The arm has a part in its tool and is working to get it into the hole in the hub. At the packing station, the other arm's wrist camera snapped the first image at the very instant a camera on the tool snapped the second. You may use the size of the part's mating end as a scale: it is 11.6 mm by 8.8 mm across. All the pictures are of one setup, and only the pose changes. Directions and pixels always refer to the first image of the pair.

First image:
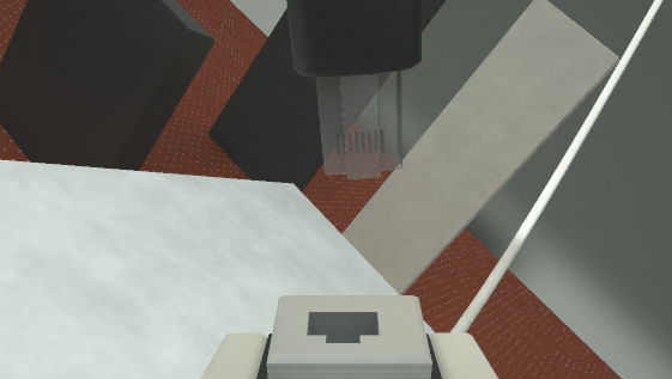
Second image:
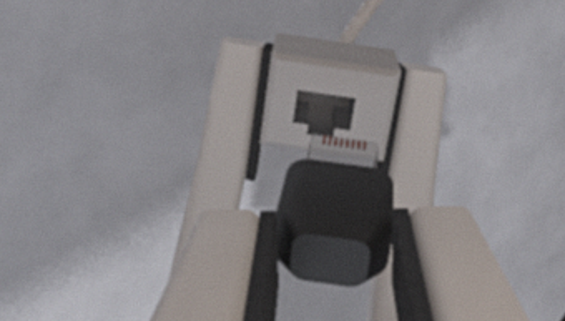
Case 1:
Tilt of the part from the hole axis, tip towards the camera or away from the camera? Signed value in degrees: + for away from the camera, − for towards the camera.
+5
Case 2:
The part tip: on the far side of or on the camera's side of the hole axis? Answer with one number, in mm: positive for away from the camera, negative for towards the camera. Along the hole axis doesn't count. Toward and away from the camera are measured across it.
+2.2
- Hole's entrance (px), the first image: (343,323)
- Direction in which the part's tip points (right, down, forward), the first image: [0.07, 0.82, 0.57]

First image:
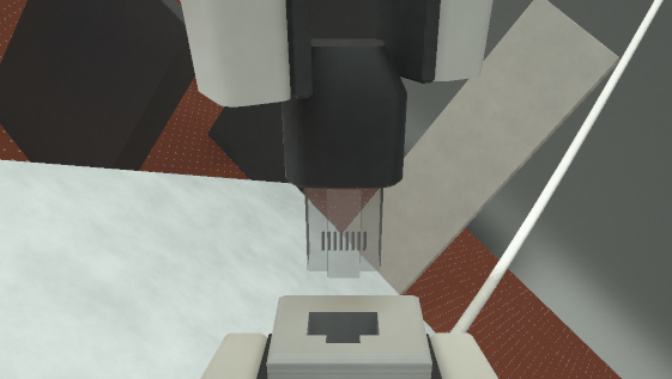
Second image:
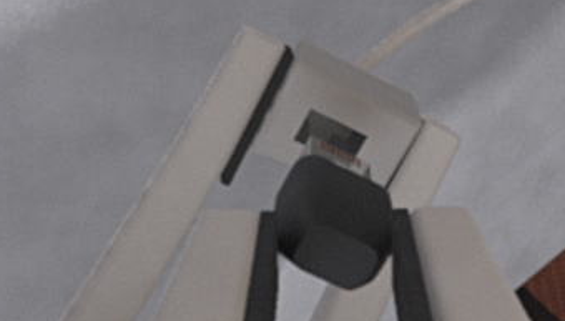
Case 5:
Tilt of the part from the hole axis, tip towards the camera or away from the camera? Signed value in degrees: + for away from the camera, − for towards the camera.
0
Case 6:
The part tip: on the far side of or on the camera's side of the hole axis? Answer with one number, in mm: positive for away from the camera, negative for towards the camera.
-0.2
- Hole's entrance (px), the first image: (343,323)
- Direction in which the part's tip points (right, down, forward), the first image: [0.00, 0.86, 0.50]

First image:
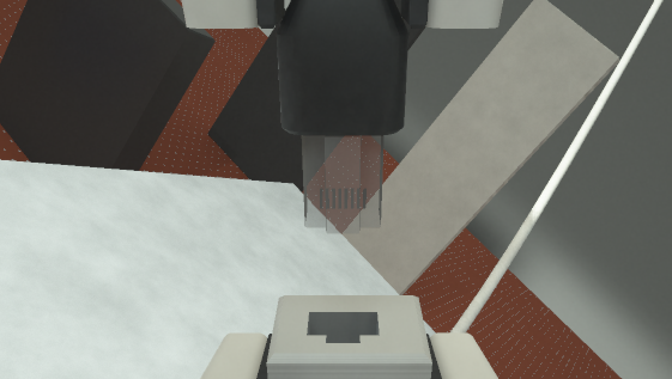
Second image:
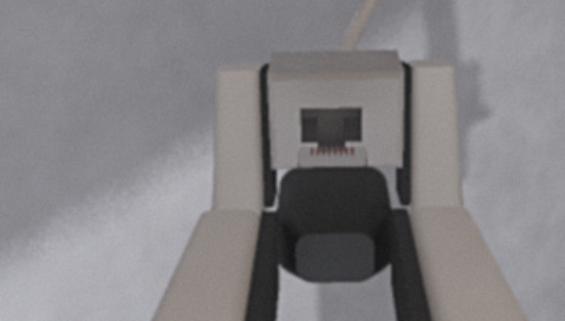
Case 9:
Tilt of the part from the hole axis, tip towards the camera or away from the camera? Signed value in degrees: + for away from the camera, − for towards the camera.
0
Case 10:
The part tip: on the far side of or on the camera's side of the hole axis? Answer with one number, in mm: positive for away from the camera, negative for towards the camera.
0.0
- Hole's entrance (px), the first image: (343,323)
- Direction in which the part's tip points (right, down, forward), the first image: [0.00, 0.86, 0.51]
